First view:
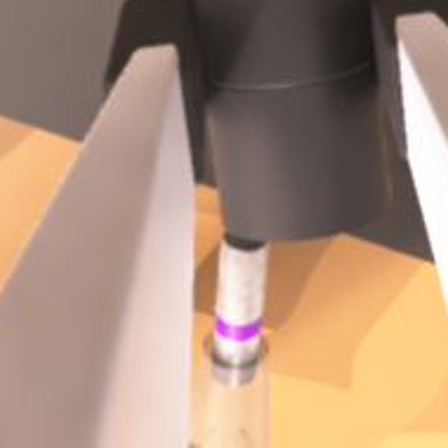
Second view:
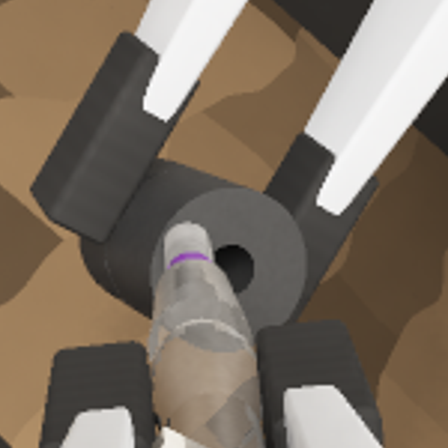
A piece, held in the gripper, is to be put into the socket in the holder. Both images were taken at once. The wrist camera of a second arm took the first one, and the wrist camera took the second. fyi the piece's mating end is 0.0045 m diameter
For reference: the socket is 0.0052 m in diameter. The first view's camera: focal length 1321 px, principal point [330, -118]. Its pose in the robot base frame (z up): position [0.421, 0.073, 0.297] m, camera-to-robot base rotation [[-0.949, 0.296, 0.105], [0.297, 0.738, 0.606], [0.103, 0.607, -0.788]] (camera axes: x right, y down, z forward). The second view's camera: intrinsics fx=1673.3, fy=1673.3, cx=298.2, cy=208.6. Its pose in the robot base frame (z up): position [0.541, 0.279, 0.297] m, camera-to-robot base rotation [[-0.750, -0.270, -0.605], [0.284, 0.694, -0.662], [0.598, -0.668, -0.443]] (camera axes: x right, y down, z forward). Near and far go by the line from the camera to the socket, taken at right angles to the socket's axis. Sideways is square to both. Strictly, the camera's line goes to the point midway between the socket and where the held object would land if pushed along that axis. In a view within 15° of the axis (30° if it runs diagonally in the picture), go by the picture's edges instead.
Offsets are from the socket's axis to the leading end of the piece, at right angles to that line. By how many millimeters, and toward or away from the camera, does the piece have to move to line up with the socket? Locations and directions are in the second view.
6.1 mm away from the camera.
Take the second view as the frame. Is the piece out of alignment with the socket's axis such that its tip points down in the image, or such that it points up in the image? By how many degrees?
16 degrees up
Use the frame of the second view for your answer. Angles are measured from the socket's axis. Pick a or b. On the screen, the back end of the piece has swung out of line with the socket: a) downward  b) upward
a
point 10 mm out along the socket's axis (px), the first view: [319, 310]
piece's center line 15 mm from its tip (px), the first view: [234, 363]
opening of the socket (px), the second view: [230, 270]
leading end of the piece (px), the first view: [245, 237]
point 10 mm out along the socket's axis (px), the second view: [270, 290]
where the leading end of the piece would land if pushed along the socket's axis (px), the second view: [180, 241]
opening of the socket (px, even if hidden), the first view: [307, 210]
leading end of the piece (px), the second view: [187, 244]
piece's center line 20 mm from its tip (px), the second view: [197, 323]
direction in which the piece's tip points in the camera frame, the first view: [0.10, -0.93, -0.36]
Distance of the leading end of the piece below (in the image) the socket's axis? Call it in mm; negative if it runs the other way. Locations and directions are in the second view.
-0.4
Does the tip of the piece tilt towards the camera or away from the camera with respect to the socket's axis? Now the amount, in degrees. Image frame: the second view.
12 degrees away
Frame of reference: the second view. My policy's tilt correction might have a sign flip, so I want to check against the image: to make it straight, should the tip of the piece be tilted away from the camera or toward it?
The tip should be tilted toward the camera.
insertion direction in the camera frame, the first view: [-0.11, -0.99, -0.08]
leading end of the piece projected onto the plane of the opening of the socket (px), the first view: [243, 219]
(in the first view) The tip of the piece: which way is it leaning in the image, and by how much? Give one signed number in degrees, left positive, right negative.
-11°
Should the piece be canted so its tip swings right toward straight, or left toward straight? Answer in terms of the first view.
Left
